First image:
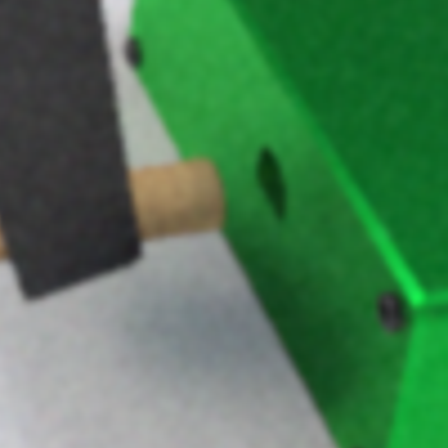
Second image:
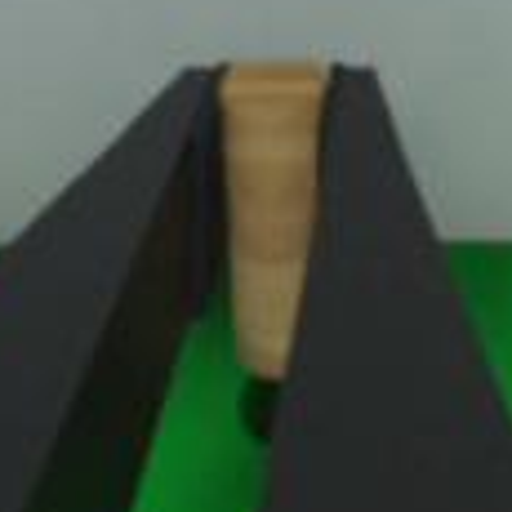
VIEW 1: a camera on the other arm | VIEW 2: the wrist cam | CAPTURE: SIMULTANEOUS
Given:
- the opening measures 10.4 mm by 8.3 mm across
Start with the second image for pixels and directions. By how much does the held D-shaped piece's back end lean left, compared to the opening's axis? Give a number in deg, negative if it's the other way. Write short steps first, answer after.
Tip at x=284, y=337
30 mm back along its center line: x=273, y=88
If it were straight, that would be at x=272, y=88
The difference has a component of 0.9 px right
At about 10.79 px/mm, that's 0.9 / 10.79 = 0.1 mm
Its back end leans asin(0.1 / 30) = 0° that way
Answer: 0
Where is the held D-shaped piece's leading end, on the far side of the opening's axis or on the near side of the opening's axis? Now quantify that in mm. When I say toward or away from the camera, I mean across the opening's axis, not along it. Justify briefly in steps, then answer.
The second image: tip at x=284, y=337, opening at x=289, y=400
The first image: tip at x=213, y=194, opening at x=271, y=184
Let g be the gap along the axis, d the offset away from the second image's camera, and s the offset to the right in the second image
s ≈ -0.2 mm
In the second image it looks 5.3 mm out along the axis: 0.64 g + 0.77 d = 5.3
In the first image it looks 7.6 mm out along the axis: 0.94 g + 0.2 d + 0.29 s = 7.6
Solving: g = 8.1 mm, d = 0.1 mm
Answer: 0.1 mm to the far side
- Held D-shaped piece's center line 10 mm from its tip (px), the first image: x=140, y=205
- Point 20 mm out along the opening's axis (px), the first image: x=127, y=205
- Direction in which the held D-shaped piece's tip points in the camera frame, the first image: [0.98, -0.11, 0.18]
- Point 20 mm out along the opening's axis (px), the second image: x=281, y=243
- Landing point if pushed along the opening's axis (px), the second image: x=287, y=400
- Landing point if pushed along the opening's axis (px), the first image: x=271, y=185
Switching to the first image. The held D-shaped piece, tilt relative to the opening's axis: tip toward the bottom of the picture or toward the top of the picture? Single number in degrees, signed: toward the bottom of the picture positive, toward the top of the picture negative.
0
